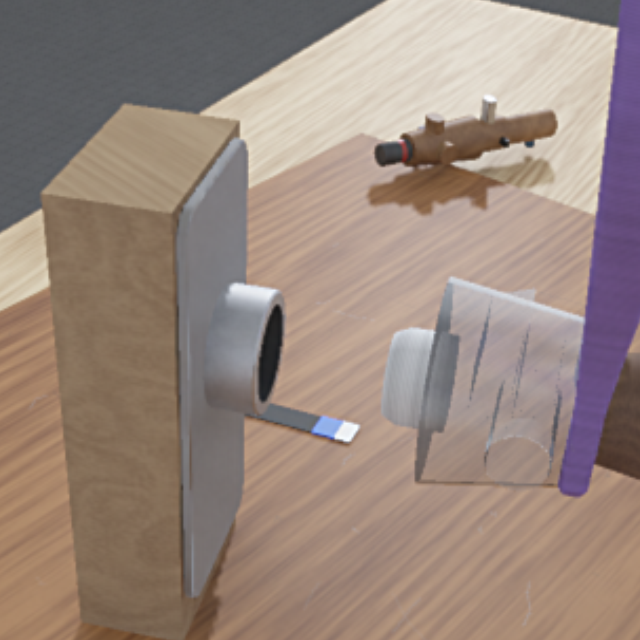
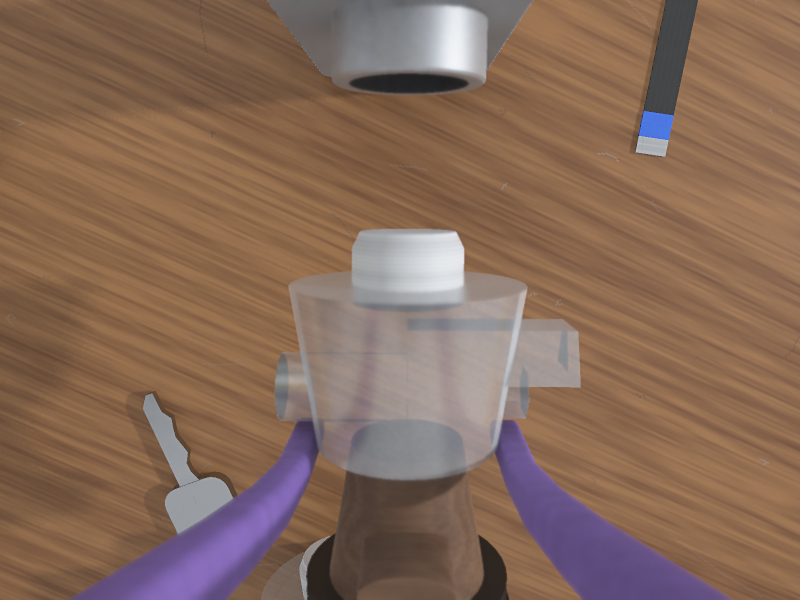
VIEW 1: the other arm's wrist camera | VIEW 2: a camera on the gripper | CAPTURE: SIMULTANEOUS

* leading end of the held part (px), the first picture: [389, 374]
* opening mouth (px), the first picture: [270, 353]
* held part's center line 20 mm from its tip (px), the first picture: [497, 391]
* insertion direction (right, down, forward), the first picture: [-0.97, -0.18, 0.14]
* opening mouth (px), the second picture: [408, 84]
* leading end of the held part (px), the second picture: [407, 231]
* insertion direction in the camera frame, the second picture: [0.00, -0.99, -0.16]
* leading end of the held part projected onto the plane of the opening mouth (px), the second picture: [408, 84]
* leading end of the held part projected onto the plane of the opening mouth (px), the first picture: [270, 354]
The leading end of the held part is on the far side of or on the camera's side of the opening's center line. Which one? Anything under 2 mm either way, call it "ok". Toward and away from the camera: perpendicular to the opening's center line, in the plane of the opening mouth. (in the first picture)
ok
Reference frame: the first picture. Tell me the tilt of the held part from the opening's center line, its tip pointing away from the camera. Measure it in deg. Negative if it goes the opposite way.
0
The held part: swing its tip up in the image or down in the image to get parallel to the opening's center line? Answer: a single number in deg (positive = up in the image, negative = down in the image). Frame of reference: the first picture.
0
